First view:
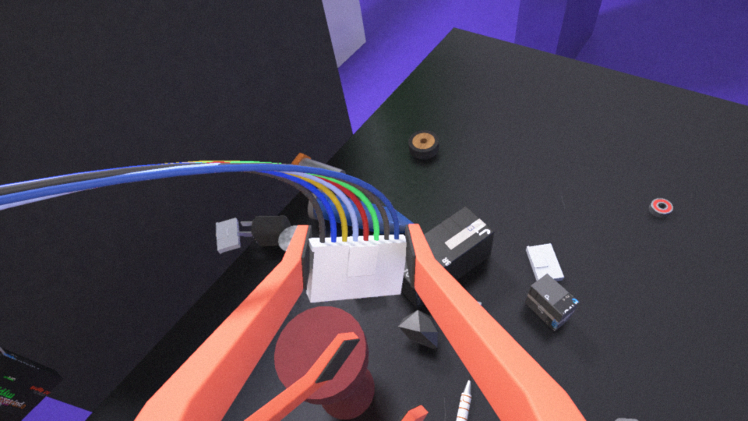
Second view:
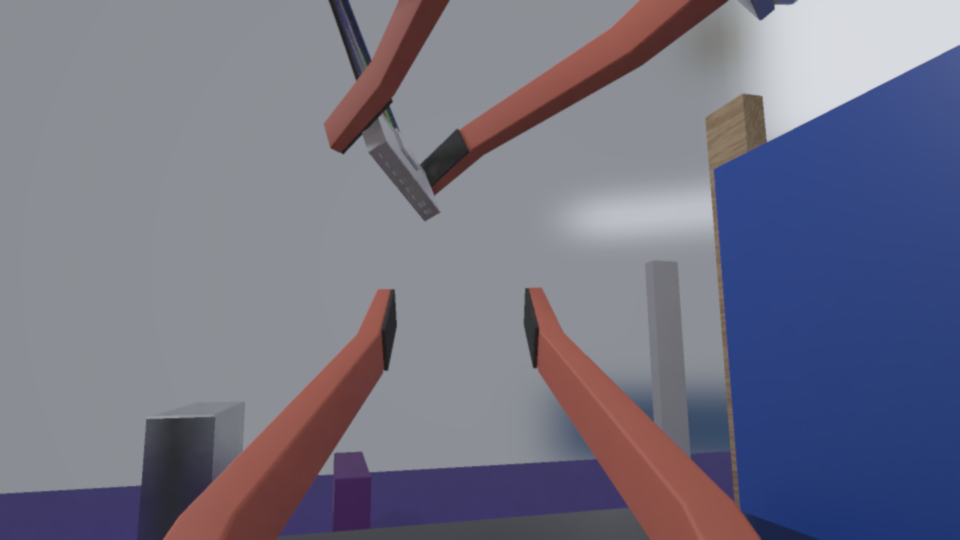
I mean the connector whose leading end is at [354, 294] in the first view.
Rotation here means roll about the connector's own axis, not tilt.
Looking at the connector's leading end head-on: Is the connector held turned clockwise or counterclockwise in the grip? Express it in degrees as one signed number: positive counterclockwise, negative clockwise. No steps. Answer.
-18
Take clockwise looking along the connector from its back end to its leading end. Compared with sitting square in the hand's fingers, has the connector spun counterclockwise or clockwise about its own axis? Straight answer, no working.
counterclockwise
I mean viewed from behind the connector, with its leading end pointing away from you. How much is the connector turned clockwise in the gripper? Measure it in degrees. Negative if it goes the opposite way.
-18
